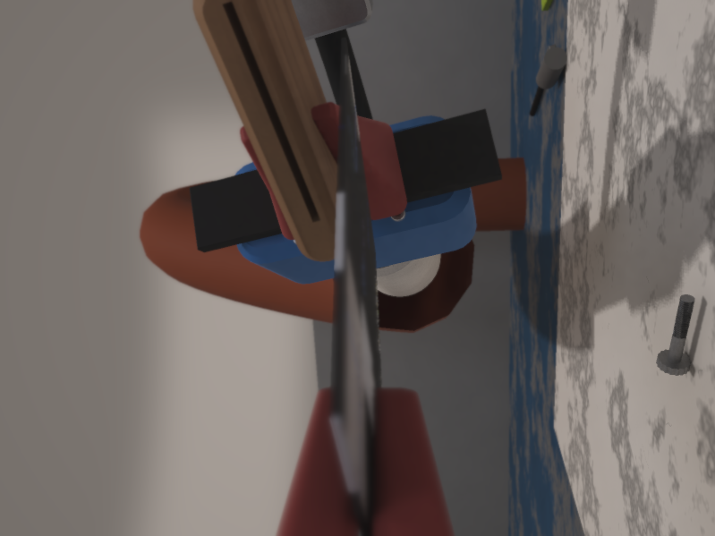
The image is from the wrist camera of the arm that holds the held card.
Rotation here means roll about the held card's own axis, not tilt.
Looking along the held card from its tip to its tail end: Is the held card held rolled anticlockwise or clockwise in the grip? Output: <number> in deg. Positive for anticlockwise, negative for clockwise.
-7.0
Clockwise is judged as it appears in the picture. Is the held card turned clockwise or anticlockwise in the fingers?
Anticlockwise
